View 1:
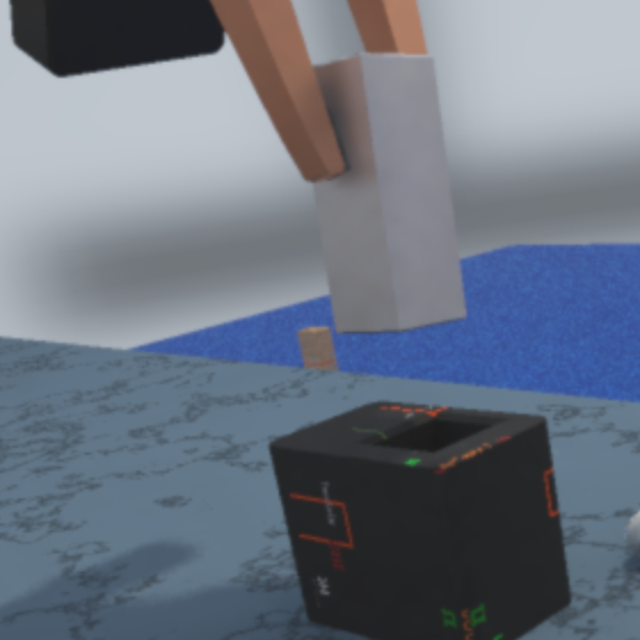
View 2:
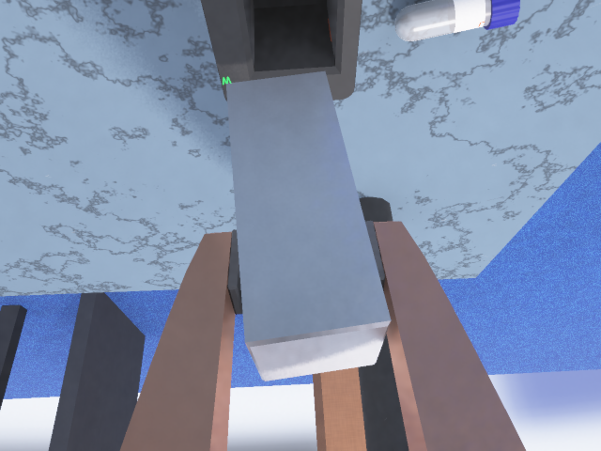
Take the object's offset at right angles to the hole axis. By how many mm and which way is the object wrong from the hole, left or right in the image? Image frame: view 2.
5.5 mm left
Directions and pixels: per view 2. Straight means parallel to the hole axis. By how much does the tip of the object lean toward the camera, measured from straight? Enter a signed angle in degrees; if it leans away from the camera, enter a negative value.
-3°
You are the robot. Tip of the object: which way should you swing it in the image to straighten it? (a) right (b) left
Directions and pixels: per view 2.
a
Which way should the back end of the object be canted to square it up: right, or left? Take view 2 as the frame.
It should be canted left.
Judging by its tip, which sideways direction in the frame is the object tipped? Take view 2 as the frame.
Left
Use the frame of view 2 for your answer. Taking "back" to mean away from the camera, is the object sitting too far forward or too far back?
too far back
